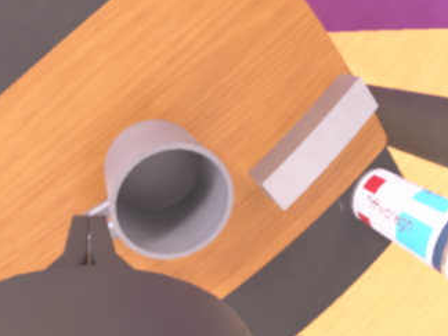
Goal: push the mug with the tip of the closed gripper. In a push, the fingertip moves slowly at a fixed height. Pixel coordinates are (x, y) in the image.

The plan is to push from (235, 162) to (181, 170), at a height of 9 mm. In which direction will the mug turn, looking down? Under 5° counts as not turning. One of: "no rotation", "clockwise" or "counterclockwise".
no rotation
